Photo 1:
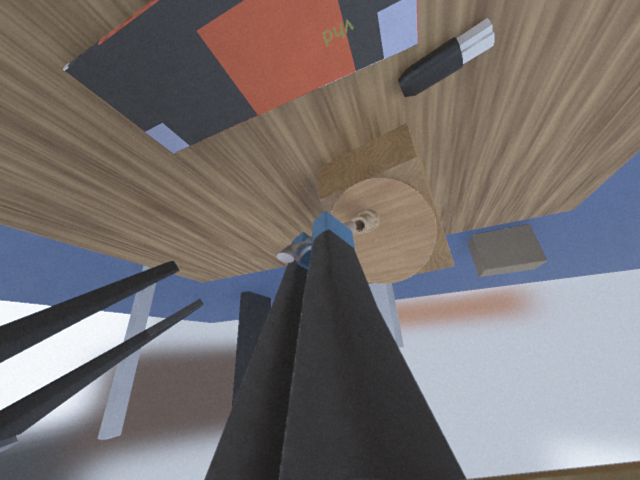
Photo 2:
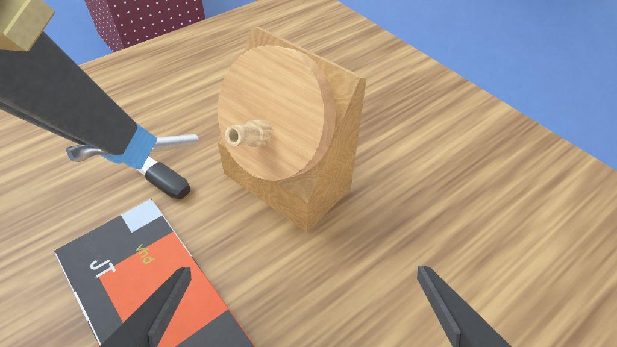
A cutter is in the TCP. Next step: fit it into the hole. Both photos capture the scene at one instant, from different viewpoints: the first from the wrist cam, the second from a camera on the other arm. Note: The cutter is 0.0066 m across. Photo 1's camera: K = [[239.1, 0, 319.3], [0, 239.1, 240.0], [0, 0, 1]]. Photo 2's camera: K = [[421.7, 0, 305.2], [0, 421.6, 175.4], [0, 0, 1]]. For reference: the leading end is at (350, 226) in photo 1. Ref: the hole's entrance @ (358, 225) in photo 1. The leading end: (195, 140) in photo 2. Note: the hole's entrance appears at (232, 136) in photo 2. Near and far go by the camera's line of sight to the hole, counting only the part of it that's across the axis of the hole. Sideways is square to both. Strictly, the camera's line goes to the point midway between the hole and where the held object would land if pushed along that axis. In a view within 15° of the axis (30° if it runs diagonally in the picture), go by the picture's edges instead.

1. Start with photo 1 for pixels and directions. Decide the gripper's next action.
Move the cutter 1.6 mm down in the image and 3.8 mm away from the camera. Then push it straight in.
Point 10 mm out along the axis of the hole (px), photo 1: (353, 227)
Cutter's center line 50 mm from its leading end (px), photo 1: (306, 247)
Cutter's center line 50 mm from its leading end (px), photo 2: (102, 150)
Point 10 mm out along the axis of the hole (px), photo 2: (219, 137)
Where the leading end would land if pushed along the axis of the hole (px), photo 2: (227, 136)
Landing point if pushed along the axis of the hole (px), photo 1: (362, 220)
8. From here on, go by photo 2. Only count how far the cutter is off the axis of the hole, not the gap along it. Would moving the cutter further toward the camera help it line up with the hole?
Yes
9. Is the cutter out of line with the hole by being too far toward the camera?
No
